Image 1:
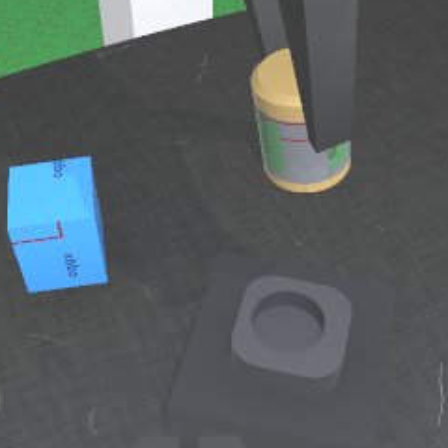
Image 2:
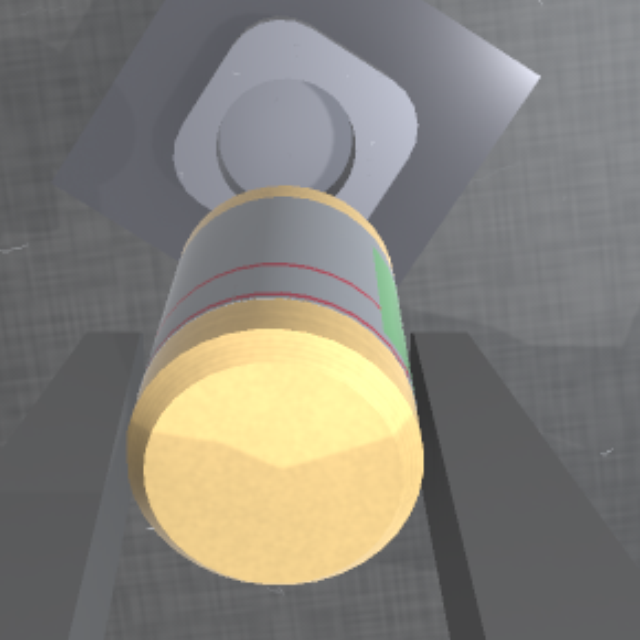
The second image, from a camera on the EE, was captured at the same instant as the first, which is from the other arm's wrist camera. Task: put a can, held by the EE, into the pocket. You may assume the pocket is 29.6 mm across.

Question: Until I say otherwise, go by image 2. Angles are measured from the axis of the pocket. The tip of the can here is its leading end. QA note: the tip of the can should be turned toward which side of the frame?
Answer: Left
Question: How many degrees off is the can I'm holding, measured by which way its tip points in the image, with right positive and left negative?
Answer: 2°
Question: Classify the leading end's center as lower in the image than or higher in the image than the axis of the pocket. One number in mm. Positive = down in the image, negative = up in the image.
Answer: -0.1
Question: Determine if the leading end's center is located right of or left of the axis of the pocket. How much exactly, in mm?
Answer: 0.8 mm left
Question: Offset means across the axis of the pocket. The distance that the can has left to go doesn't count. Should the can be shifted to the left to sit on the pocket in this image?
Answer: No
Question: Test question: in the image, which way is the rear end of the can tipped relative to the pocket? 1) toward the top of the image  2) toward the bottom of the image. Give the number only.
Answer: 2
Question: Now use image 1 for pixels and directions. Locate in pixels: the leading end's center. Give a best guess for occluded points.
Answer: (307, 165)
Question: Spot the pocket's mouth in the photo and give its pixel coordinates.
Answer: (288, 321)
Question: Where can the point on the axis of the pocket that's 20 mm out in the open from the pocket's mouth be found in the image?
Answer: (292, 291)
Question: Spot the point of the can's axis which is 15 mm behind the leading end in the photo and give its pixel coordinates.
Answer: (304, 128)
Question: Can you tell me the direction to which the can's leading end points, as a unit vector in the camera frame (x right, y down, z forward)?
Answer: [0.18, 0.63, 0.76]
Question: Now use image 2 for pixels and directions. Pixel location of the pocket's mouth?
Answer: (286, 148)
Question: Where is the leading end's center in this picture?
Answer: (285, 279)
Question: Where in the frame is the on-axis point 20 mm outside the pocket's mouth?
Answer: (287, 168)
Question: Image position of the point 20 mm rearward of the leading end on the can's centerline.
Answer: (279, 370)
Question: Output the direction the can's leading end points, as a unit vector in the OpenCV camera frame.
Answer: [0.04, -0.26, 0.96]
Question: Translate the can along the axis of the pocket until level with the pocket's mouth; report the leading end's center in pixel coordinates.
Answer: (282, 147)
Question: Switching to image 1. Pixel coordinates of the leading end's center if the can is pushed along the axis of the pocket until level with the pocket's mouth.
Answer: (287, 319)
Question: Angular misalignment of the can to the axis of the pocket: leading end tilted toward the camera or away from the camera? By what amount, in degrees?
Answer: 2° away
